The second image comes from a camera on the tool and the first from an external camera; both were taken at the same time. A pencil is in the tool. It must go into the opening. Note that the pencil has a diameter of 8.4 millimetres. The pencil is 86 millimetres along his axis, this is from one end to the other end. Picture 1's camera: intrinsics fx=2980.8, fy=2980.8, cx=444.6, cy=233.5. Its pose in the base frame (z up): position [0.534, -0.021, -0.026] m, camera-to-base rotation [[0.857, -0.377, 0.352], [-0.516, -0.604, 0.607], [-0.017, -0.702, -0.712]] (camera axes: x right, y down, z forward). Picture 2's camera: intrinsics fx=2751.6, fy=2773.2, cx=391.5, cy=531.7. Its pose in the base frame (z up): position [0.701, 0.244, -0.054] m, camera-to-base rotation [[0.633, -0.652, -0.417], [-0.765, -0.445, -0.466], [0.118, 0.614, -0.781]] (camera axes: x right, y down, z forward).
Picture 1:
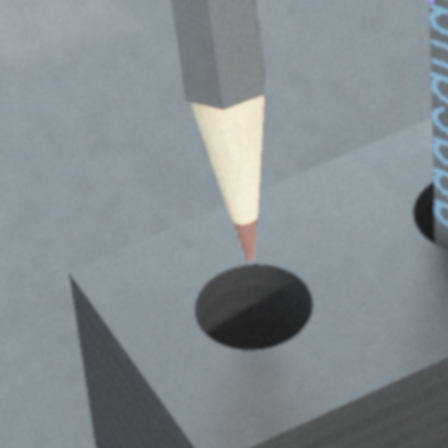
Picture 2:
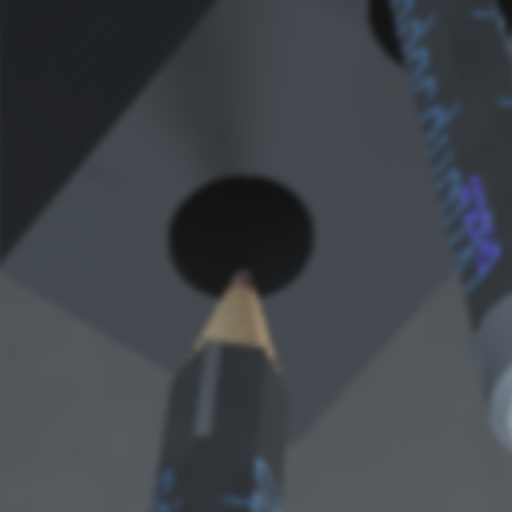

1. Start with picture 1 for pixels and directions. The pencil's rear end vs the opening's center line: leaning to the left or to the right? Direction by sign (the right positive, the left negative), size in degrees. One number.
-2.3

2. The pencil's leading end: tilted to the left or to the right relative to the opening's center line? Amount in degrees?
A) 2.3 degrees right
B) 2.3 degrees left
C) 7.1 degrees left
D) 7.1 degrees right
A
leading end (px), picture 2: [243, 274]
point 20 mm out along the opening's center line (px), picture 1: [240, 160]
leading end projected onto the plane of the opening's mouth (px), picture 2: [237, 231]
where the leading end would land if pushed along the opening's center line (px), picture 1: [253, 301]

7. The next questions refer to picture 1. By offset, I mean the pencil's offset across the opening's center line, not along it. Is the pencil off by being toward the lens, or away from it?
Away from the lens, 0.7 mm.

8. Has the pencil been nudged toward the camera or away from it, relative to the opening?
Away from it
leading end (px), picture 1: [249, 257]
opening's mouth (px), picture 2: [241, 239]

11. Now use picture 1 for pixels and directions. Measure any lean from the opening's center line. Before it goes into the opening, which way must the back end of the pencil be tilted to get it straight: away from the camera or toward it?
The back end must be tilted 10.8° toward the camera.

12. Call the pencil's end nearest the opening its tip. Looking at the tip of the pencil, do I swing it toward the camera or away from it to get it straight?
Away
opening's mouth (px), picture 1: [253, 306]
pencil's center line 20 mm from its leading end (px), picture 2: [229, 391]
